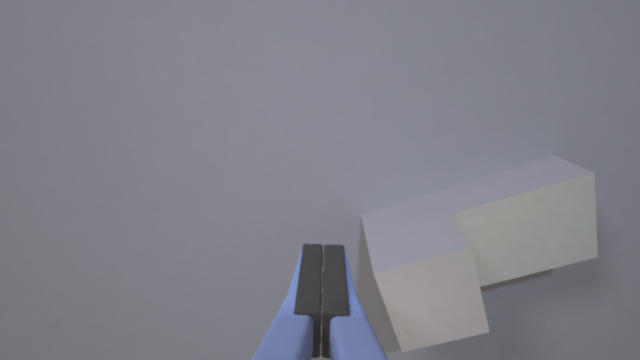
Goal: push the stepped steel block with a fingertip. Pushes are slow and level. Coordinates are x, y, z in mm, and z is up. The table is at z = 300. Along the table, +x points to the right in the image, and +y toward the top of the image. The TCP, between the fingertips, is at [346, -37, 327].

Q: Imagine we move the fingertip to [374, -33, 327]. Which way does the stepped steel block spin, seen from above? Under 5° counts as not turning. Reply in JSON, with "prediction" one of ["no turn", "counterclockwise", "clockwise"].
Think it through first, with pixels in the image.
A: The push goes from [323, 263] to [415, 255].
In the image, it goes mostly right.
The center of mass is at [459, 247]. Projected to the push's height, it's at [476, 271].
The push's line passes above the center of mass.
Pushing right, above the center of mass, turns it clockwise.
Answer: {"prediction": "clockwise"}

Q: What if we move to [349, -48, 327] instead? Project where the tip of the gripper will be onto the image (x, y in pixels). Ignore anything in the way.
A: [334, 293]
